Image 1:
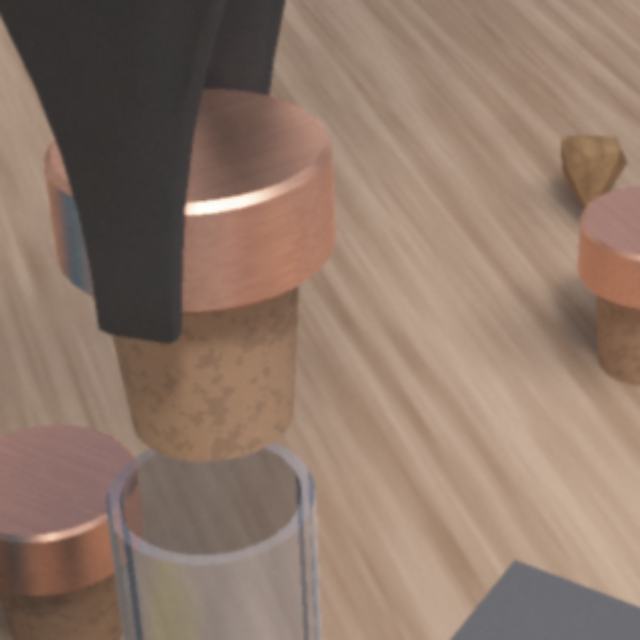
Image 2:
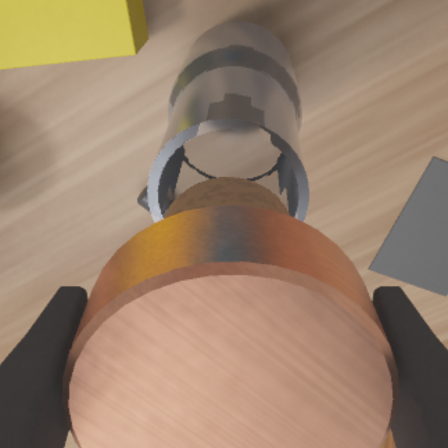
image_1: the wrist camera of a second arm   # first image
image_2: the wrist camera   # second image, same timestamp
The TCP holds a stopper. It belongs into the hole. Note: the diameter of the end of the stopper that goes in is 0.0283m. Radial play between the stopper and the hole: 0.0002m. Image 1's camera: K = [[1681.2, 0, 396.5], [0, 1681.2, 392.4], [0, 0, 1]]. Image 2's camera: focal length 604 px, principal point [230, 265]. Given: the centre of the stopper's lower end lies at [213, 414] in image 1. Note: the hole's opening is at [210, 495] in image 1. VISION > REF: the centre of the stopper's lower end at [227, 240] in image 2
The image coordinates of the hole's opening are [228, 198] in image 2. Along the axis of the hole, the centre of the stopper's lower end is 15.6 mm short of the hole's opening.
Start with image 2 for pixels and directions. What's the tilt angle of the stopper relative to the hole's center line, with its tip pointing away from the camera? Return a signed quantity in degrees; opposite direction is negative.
1
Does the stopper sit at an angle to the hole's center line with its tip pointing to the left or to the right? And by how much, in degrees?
2 degrees left
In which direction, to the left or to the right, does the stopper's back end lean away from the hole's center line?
Right
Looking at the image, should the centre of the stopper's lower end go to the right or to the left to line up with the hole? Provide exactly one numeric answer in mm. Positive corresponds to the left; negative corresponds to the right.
0.5
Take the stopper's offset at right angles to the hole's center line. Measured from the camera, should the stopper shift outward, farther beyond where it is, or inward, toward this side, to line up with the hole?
Inward
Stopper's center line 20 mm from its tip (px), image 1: [202, 301]
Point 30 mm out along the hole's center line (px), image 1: [197, 337]
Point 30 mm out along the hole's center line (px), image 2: [221, 274]
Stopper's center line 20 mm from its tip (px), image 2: [228, 298]
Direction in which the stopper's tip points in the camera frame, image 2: [-0.01, -0.49, 0.87]
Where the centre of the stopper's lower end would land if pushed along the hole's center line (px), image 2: [230, 204]
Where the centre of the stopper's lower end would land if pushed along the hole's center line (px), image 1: [220, 494]
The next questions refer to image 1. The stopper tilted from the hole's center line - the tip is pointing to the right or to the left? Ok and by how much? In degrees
0 degrees
